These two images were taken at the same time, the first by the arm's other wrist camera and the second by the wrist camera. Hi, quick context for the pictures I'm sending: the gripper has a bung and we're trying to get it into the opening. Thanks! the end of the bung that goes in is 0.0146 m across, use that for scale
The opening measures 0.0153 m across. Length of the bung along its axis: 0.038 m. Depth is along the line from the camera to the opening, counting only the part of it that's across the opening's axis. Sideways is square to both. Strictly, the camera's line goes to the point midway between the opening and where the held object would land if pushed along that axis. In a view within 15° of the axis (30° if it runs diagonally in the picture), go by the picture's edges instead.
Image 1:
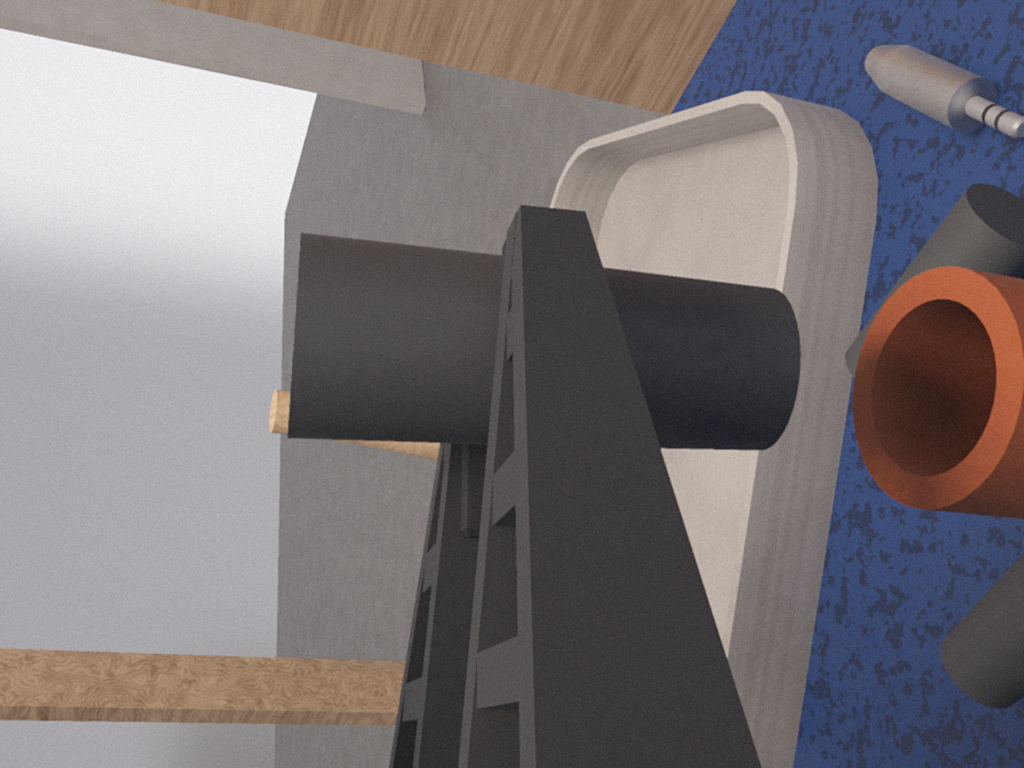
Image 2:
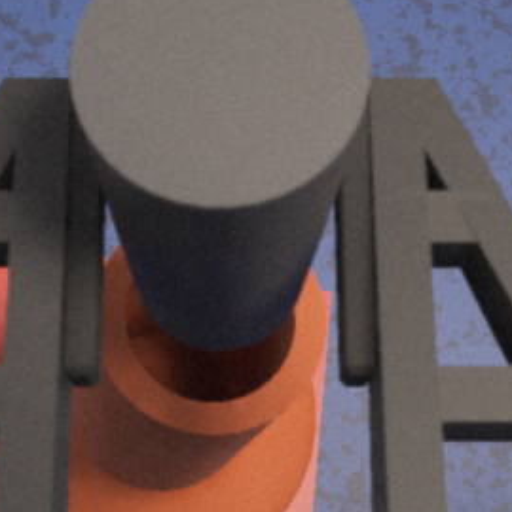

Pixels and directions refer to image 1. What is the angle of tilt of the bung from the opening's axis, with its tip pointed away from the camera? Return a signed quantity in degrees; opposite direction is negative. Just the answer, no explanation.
-8

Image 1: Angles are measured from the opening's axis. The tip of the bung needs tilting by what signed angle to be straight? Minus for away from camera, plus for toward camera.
-8°

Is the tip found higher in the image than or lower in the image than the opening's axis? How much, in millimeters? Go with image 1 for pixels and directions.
0.5 mm lower

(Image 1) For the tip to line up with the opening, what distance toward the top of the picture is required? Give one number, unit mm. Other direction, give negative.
0.5

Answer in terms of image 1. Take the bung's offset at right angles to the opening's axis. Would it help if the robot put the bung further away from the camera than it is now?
No

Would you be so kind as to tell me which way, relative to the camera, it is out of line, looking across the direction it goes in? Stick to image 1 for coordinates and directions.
Away from the camera

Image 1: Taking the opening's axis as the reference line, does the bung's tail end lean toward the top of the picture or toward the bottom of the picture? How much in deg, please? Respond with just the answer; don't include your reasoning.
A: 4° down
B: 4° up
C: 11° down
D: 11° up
A

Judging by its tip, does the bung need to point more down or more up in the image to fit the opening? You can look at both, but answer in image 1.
down

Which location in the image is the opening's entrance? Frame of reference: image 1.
(929, 387)

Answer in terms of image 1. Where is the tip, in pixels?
(763, 369)

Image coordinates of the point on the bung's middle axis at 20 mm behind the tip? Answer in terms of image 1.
(525, 352)

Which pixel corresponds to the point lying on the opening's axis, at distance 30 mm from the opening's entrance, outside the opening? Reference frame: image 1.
(611, 342)

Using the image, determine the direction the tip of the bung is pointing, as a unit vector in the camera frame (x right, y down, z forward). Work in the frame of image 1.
[0.98, 0.06, 0.20]

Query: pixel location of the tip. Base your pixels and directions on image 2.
(219, 266)

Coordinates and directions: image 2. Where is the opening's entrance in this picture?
(210, 317)

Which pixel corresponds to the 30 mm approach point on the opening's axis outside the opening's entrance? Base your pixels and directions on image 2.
(275, 210)

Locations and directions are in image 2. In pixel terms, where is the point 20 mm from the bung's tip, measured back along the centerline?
(219, 180)

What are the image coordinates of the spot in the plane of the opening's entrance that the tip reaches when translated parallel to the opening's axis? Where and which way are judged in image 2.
(193, 315)

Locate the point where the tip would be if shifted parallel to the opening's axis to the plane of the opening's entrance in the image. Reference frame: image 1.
(916, 390)

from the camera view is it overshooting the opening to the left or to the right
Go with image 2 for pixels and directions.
to the left

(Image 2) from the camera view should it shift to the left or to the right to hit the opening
to the right

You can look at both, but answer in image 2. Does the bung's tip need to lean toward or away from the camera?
It needs to lean toward the camera.

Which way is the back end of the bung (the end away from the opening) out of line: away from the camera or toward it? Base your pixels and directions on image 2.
Toward it
